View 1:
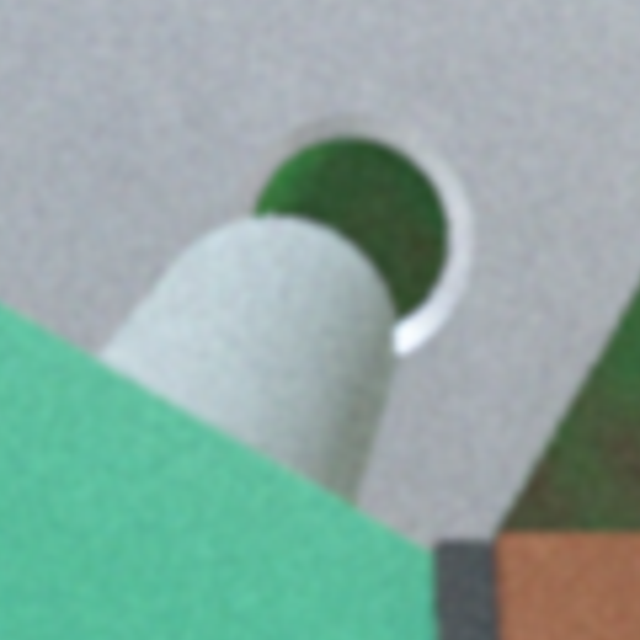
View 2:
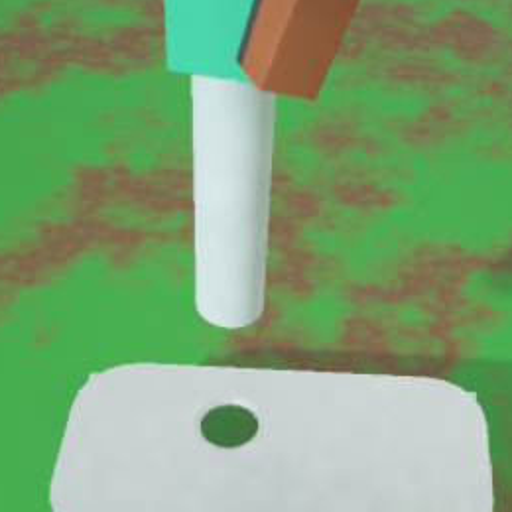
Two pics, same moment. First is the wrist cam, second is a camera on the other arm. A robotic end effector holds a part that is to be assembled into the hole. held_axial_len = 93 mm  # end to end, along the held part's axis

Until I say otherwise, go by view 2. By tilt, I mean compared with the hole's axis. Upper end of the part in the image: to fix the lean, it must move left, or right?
left
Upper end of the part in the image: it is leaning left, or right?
right
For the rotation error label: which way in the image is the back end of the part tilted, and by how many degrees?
Right, 4.0°
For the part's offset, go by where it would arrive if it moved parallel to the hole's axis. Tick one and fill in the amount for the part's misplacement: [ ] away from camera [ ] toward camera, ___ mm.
Toward camera, 2.7 mm
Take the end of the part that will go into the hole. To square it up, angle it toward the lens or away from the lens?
Toward the lens
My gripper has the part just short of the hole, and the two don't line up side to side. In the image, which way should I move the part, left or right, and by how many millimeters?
Left, 2.5 mm
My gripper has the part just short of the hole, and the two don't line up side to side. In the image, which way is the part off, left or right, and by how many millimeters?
Right, 2.5 mm
